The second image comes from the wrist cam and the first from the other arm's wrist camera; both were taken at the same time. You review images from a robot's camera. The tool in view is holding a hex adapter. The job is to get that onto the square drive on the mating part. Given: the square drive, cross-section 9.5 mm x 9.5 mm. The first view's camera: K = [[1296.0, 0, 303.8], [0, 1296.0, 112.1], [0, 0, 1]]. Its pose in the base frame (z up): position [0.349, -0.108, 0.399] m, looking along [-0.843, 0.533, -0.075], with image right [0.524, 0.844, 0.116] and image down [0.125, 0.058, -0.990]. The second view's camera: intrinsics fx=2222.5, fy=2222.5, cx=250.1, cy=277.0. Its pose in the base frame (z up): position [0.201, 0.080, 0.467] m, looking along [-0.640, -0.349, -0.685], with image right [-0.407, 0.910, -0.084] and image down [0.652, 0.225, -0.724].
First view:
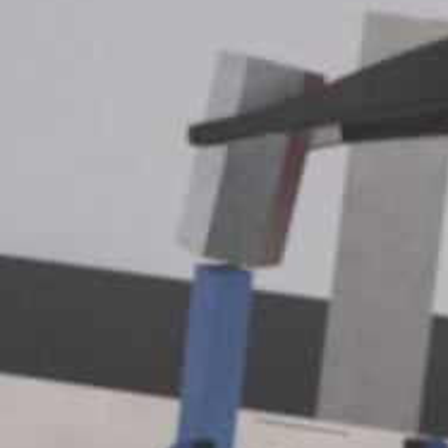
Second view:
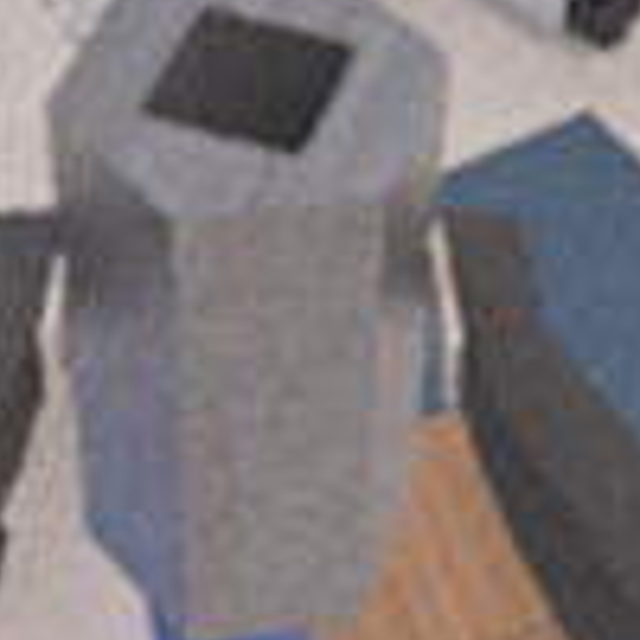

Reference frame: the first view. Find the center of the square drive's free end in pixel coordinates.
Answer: (224, 268)

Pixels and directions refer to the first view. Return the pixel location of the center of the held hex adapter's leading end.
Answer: (228, 254)

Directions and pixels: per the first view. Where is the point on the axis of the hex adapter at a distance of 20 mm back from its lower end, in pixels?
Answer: (249, 164)

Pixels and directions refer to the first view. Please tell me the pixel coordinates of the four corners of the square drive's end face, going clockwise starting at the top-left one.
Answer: (193, 263), (231, 262), (255, 272), (217, 274)

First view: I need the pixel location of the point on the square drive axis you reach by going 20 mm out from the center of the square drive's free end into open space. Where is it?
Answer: (235, 175)

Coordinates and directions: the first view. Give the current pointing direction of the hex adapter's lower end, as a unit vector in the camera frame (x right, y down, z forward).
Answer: [-0.23, 0.97, 0.05]

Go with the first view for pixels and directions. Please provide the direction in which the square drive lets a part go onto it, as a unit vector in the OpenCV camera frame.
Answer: [-0.12, 0.99, 0.08]

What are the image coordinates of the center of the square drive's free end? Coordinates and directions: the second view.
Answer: (224, 551)

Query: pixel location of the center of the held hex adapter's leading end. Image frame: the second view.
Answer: (250, 515)

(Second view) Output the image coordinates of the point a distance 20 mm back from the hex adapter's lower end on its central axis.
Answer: (250, 333)

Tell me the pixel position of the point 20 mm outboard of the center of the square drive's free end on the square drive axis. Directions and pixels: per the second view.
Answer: (195, 355)

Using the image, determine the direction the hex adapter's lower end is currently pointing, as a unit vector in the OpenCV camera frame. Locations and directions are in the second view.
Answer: [0.00, 0.66, 0.75]

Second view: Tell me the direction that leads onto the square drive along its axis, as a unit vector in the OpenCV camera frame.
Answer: [0.08, 0.72, 0.68]

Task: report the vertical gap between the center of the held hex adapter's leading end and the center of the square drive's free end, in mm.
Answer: 2.5

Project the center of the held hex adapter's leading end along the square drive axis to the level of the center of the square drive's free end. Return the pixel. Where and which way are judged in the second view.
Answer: (253, 538)

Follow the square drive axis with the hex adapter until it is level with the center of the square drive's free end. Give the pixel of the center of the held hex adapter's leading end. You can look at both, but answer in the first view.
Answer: (226, 266)

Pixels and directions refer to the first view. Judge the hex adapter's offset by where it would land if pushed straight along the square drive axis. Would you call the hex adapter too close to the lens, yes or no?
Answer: No

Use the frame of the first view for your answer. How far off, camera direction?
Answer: 2.3 mm too far from the camera.

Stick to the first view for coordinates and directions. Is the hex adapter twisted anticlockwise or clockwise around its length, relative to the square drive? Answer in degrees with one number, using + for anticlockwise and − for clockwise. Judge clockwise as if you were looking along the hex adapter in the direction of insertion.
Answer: -1.4

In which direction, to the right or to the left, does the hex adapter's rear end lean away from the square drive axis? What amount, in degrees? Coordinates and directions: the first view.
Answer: 6.9° right
